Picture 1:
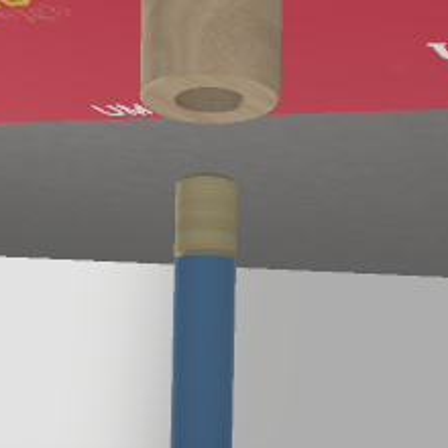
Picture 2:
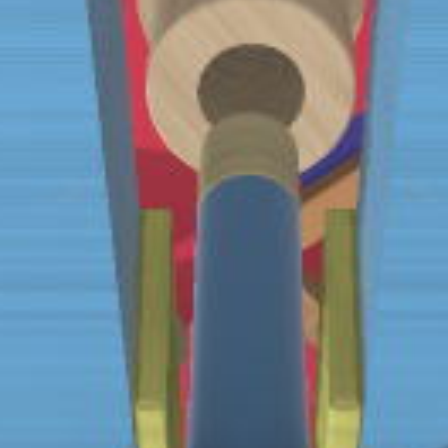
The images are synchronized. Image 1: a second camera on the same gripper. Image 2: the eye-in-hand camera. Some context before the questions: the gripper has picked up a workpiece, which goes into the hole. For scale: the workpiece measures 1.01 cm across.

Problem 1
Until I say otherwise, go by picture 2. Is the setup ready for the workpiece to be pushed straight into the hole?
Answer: Yes. It's lined up and straight, so guide it straight in.
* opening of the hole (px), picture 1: [210, 100]
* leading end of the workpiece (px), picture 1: [207, 179]
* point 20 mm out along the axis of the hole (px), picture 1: [207, 222]
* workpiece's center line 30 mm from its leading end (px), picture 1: [203, 362]
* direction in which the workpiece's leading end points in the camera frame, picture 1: [0.02, -1.00, 0.01]
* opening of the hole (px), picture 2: [251, 93]
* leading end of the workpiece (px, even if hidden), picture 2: [249, 152]
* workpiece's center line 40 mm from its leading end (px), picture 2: [248, 381]
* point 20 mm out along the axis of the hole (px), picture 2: [251, 187]
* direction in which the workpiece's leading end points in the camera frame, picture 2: [0.00, -0.66, 0.75]
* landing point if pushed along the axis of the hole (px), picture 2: [249, 92]
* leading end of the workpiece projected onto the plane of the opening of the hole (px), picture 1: [208, 100]
